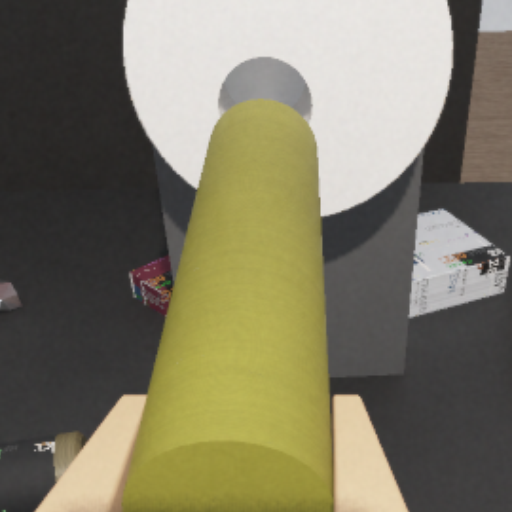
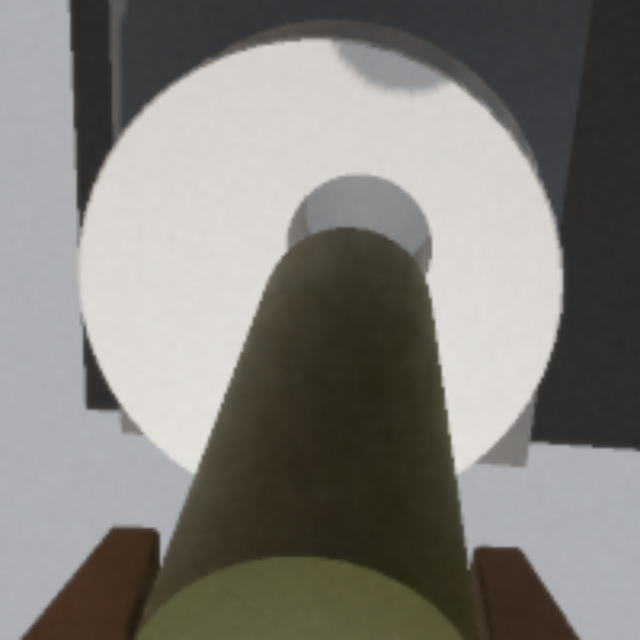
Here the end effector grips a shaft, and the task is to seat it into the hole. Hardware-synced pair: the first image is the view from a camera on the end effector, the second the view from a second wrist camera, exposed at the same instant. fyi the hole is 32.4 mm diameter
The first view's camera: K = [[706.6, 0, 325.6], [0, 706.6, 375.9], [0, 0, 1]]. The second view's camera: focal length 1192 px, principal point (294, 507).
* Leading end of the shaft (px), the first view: (263, 154)
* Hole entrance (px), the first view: (265, 106)
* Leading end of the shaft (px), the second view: (346, 313)
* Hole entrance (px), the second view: (358, 248)
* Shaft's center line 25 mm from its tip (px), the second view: (342, 352)
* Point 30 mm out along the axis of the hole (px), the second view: (348, 286)
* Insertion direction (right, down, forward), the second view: [0.12, -0.45, 0.89]
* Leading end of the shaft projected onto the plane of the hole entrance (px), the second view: (362, 251)
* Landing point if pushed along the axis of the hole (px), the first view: (262, 105)

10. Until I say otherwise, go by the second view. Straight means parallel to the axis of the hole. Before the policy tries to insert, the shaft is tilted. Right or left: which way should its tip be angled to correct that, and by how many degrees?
Right, 3 degrees

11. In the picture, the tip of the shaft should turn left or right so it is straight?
right

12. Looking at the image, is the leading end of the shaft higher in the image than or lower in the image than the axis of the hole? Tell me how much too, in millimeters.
0.6 mm lower

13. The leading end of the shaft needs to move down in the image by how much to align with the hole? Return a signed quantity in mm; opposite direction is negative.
-0.6

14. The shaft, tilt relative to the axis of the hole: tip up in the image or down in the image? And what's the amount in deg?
2° down
